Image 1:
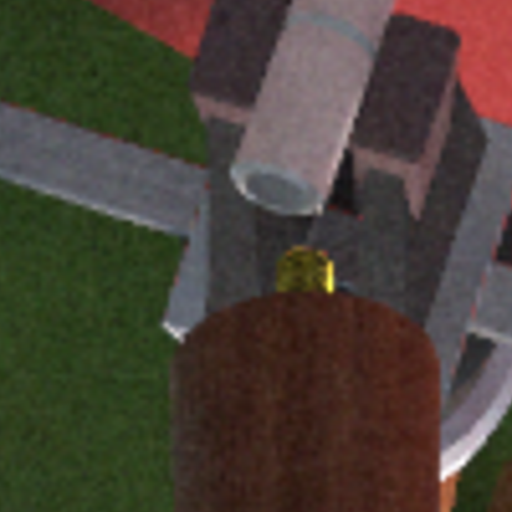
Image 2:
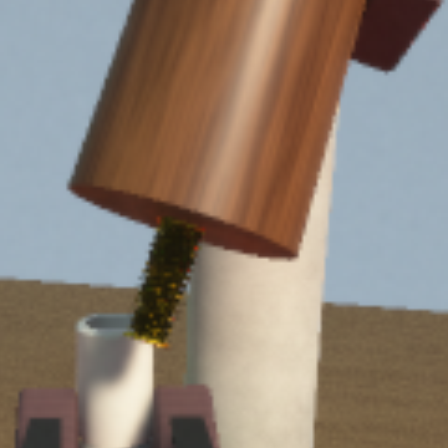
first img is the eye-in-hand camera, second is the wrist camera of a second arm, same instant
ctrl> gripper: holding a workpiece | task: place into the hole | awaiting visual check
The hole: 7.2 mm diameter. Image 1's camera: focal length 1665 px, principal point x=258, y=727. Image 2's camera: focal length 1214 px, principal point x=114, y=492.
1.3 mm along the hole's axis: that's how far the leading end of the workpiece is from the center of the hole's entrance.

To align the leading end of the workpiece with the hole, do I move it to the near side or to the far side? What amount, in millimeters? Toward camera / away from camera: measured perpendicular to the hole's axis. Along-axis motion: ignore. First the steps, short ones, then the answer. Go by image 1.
Image 1: leading end at x=303, y=265, hole at x=276, y=192
Image 2: leading end at x=145, y=342, hole at x=113, y=322
Let g be the gap along the axis, d the offset away from image 1's camera, and s the offset to the right in image 1
s ≈ 5.1 mm
In image 1 it looks 5.9 mm out along the axis: 0.92 g + 0.39 d - 0.01 s = 5.9
In image 2 it looks -2.3 mm out along the axis: 0.96 g - 0.28 d - 0.03 s = -2.3
Solving: g = 1.3 mm, d = 12.2 mm
Answer: 12.2 mm to the near side

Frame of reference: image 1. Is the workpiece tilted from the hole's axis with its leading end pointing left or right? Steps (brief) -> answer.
Leading end at x=303, y=265
20 mm back along its center line: x=305, y=424
If it were straight, that would be at x=242, y=439
The difference has a component of 52.8 px right
At about 9.76 px/mm, that's 52.8 / 9.76 = 5.4 mm
Its back end leans asin(5.4 / 20) = 16° that way, so its leading end points left
Answer: Left

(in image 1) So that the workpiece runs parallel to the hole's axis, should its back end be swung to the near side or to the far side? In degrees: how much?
20° to the far side

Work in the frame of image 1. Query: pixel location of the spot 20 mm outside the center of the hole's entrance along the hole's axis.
x=210, y=378

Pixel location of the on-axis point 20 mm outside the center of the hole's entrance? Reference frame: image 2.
x=111, y=161

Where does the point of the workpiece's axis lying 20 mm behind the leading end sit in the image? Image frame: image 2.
x=197, y=174

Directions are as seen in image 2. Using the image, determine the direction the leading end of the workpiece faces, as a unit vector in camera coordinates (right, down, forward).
[-0.29, 0.95, 0.11]

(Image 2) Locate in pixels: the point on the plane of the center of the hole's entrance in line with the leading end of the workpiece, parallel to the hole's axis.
x=145, y=352

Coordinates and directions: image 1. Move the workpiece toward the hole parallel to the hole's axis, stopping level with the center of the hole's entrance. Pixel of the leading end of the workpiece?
x=307, y=254
